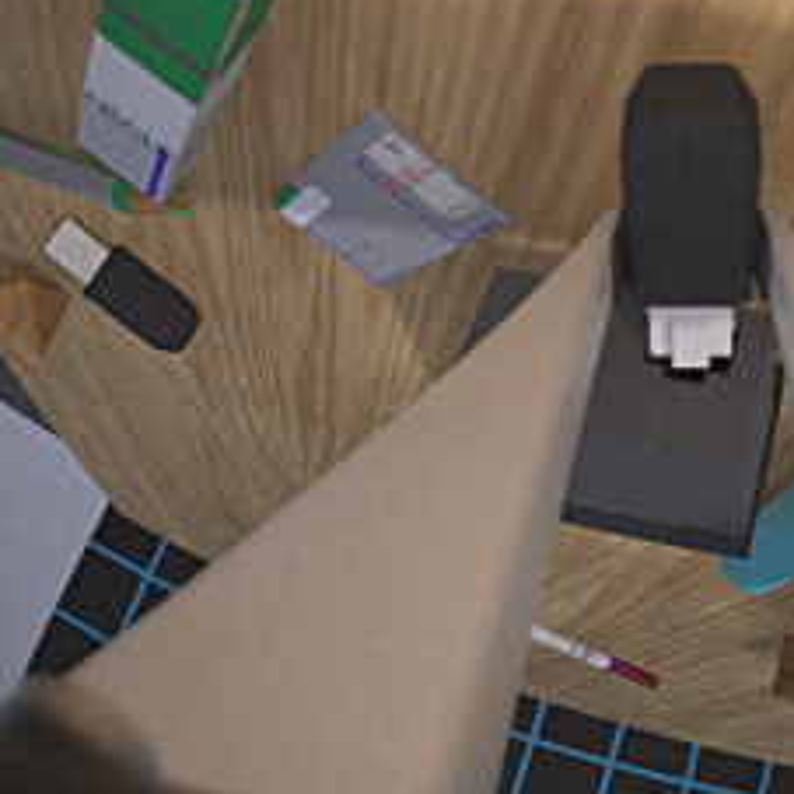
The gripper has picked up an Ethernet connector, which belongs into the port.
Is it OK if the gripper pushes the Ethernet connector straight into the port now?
No. Swing the Ethernet connector's rear end 4.0° left and 5.1° to the near side, pivoting on its tip. Twist it 13.2° clockwise, as seen from its rear end. Then push it straight in.
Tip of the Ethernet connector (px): (691, 338)
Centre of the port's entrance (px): (691, 346)
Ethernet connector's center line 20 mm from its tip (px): (691, 245)
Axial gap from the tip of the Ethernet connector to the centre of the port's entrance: 2.2 mm
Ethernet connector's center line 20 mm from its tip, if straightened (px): (682, 256)
